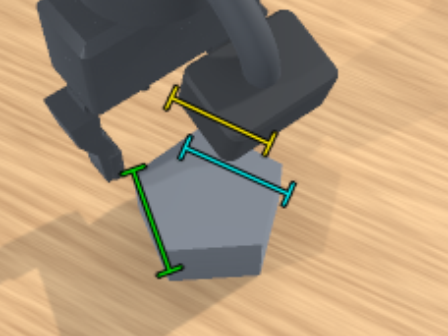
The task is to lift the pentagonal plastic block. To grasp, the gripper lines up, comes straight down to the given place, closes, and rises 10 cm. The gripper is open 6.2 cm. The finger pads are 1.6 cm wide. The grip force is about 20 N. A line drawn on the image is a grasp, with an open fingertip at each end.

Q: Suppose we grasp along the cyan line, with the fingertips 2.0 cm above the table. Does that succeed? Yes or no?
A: Yes
